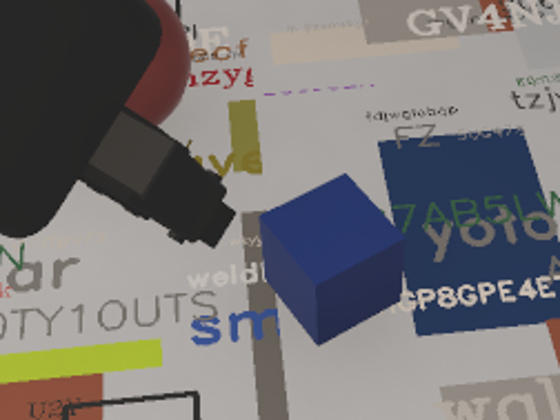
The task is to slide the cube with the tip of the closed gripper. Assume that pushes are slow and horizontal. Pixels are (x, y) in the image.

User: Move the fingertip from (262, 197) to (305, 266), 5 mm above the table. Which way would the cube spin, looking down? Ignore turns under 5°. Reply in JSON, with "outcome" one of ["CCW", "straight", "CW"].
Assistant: {"outcome": "CCW"}
